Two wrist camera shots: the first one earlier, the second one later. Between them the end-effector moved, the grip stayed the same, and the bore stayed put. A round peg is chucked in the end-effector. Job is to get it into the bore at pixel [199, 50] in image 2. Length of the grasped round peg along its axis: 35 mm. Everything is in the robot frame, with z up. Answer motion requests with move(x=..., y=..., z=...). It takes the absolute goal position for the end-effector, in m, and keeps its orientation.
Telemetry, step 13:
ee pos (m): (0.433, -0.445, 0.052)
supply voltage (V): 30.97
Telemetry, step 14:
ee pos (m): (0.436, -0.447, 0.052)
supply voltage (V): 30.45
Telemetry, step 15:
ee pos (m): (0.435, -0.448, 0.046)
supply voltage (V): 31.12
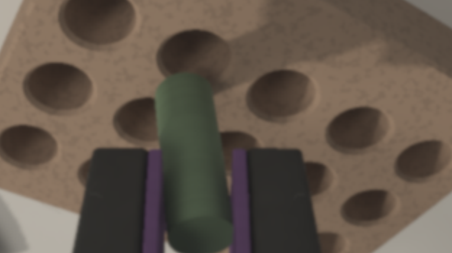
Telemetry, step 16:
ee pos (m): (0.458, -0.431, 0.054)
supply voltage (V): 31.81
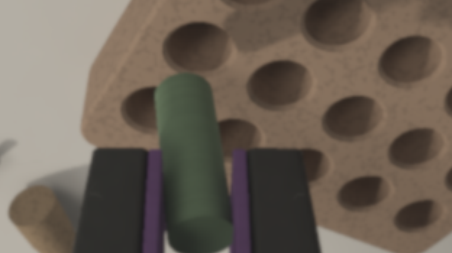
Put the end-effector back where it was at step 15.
move(x=0.435, y=-0.448, z=0.046)
